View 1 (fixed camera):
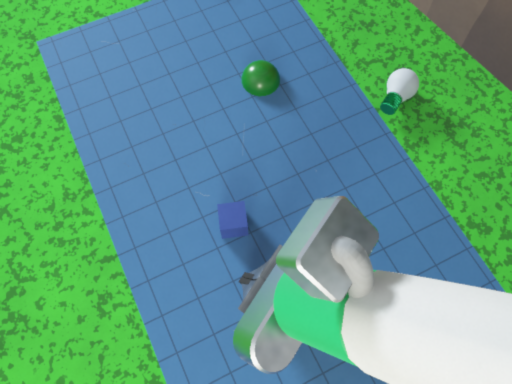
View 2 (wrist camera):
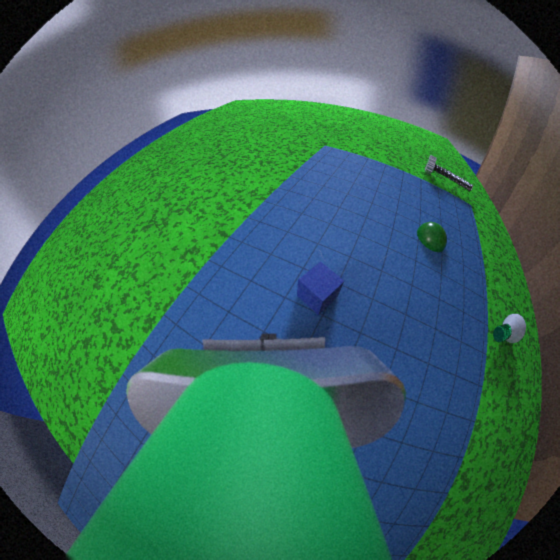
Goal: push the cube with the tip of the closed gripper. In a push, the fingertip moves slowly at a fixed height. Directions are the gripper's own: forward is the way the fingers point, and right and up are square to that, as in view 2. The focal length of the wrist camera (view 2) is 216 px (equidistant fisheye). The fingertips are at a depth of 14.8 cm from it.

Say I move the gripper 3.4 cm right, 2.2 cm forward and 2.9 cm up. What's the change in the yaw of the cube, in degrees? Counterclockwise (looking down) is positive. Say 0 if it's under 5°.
0

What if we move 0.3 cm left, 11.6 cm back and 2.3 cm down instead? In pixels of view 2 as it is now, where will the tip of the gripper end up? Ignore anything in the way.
(247, 530)
